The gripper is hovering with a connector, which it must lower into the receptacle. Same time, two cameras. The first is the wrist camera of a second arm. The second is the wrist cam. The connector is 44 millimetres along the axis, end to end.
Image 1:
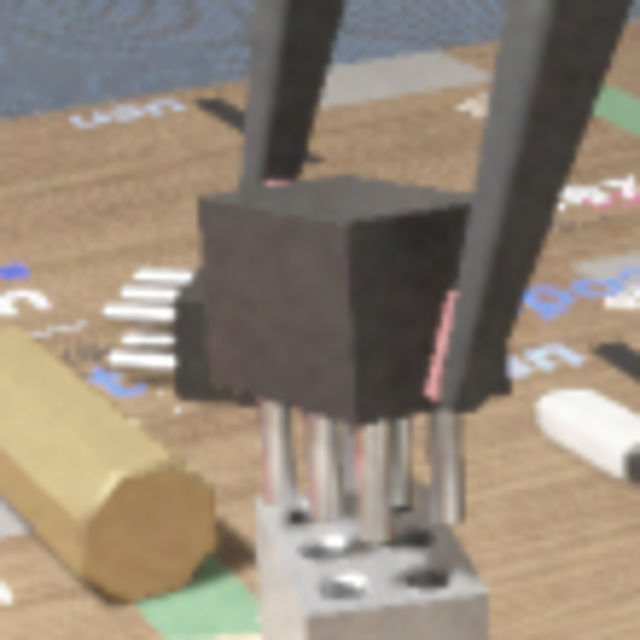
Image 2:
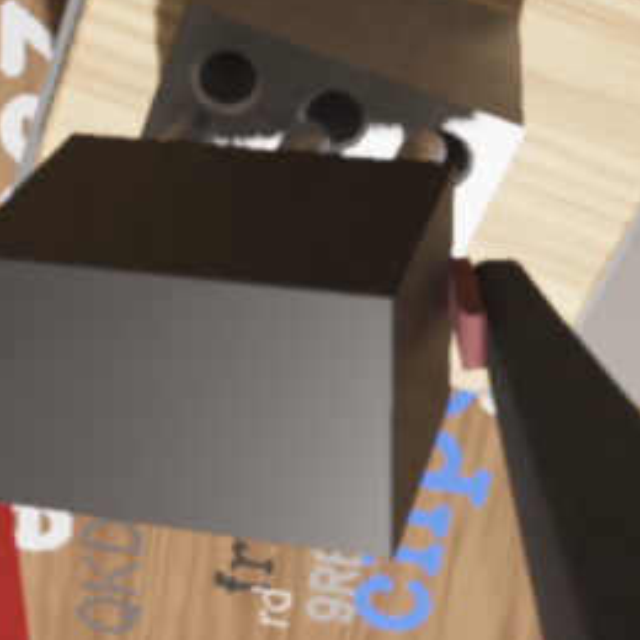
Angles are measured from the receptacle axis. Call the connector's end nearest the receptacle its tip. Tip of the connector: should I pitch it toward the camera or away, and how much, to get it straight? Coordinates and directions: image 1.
Away, 10°
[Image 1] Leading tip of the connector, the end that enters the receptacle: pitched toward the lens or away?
Toward the lens
